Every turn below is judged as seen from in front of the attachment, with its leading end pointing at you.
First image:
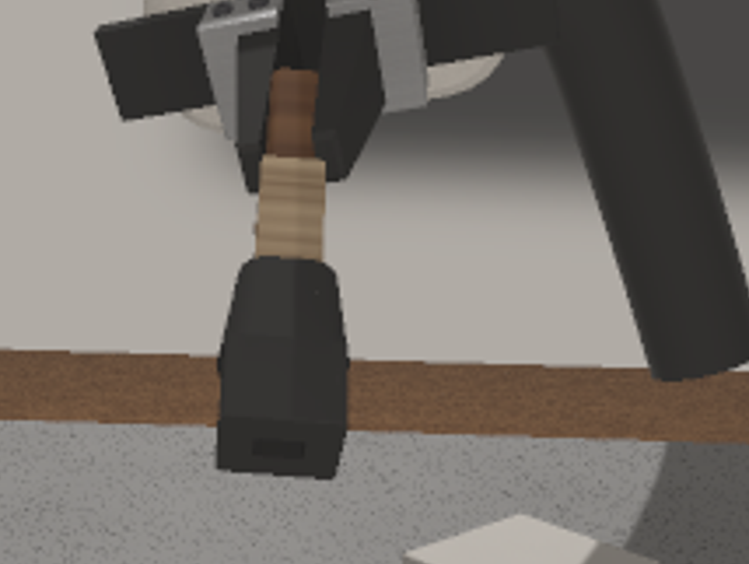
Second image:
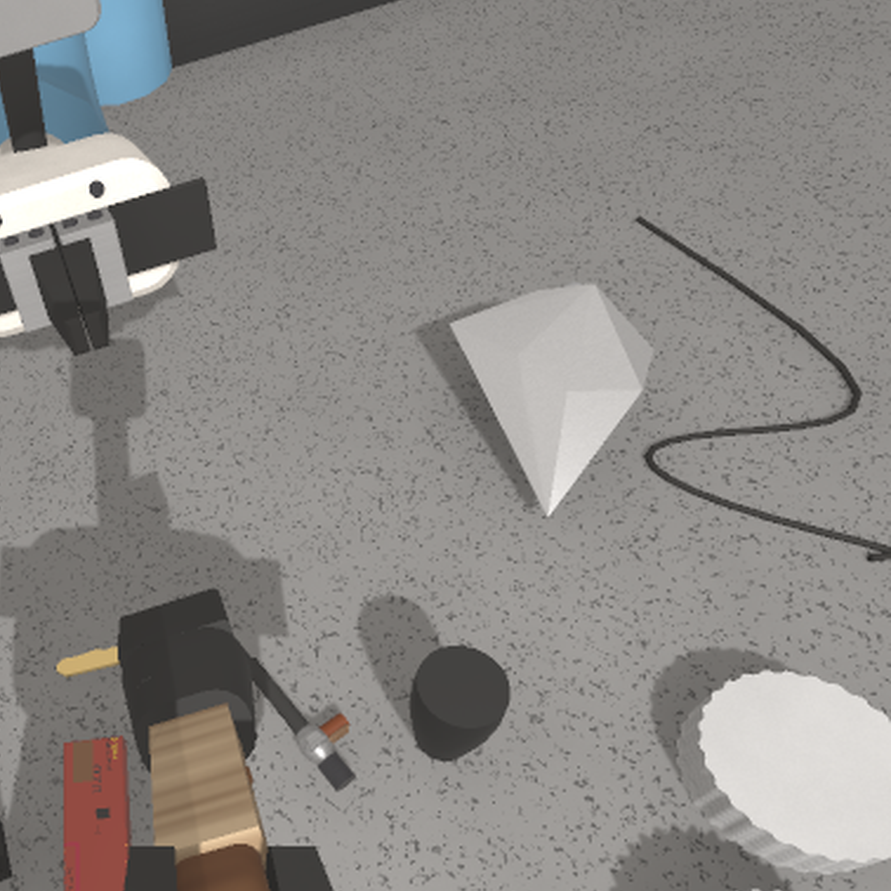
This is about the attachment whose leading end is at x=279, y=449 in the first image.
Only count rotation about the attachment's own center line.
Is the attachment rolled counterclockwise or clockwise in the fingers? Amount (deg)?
clockwise, 18.5°
